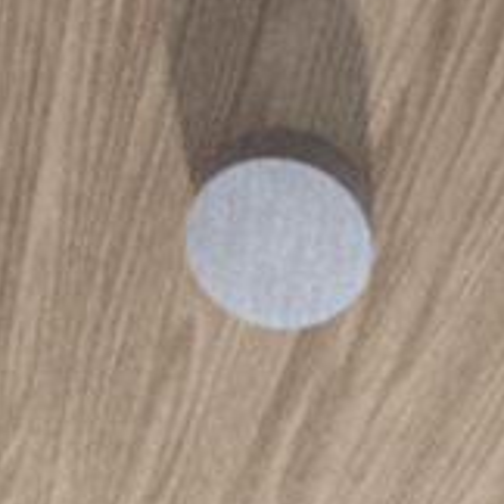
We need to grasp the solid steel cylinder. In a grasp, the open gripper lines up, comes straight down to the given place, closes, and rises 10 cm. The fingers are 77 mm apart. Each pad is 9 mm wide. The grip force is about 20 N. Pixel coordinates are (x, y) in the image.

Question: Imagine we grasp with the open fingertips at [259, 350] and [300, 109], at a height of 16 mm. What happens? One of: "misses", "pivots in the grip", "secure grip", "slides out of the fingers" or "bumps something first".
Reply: secure grip
